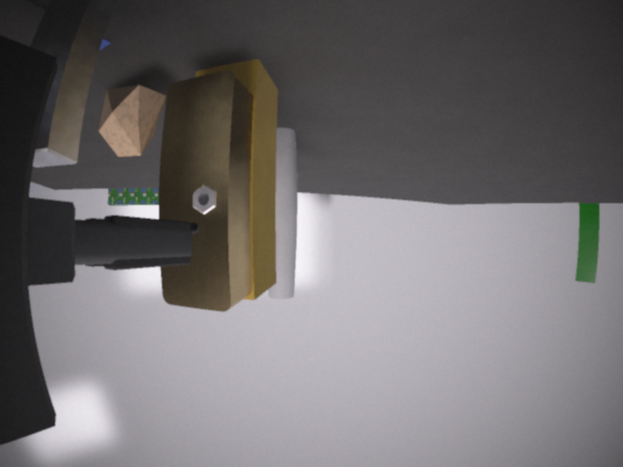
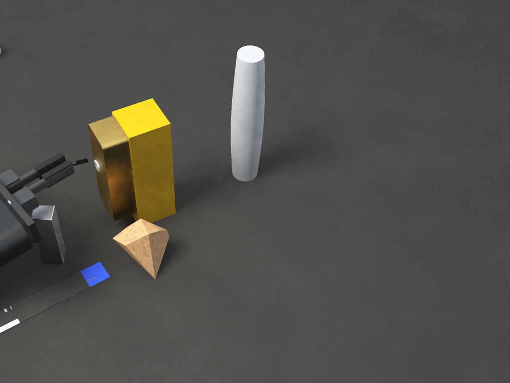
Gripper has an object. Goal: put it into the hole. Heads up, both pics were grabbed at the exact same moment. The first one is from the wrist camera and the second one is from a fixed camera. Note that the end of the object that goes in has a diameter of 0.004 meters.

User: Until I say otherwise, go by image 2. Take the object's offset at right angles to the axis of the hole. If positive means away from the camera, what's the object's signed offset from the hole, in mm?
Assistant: -7.8 mm

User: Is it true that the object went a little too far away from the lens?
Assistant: No

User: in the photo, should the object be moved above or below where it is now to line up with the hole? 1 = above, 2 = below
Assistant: 2

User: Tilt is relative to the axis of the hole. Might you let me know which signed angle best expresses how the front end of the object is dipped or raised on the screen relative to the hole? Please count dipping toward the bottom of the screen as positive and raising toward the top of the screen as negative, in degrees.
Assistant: +6°

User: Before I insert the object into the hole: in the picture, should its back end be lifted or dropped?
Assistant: Dropped
